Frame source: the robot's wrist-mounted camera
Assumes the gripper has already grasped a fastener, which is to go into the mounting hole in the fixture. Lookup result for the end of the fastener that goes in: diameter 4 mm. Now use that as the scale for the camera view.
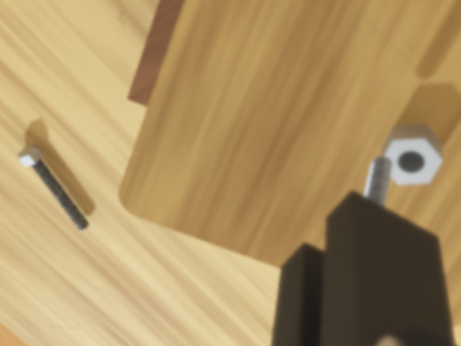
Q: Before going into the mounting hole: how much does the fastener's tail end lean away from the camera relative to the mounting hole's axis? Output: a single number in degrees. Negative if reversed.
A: 9
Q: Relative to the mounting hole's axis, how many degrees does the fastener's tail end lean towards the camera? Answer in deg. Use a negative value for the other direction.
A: -9
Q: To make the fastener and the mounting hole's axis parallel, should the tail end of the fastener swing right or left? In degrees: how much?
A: right, 5 deg
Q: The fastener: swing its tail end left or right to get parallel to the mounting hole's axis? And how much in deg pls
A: right, 5 deg
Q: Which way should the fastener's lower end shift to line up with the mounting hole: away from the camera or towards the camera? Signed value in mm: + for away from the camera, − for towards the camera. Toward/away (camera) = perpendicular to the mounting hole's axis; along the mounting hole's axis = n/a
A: 2
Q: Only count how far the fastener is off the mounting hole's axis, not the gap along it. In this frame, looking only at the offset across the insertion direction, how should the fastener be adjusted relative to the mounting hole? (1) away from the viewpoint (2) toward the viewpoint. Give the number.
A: 1
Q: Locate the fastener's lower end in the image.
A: (382, 162)
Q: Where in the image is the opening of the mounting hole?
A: (411, 162)
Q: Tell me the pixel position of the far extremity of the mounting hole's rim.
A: (410, 173)
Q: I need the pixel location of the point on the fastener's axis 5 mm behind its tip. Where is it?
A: (378, 181)
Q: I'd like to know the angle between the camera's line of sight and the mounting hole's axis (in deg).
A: 36 deg
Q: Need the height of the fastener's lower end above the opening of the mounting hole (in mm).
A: 3 mm
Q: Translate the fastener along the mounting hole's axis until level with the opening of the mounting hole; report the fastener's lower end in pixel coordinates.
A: (383, 152)
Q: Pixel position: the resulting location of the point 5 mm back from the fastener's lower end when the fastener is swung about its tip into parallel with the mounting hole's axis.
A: (381, 178)
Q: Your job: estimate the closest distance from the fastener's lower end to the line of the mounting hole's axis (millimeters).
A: 6 mm
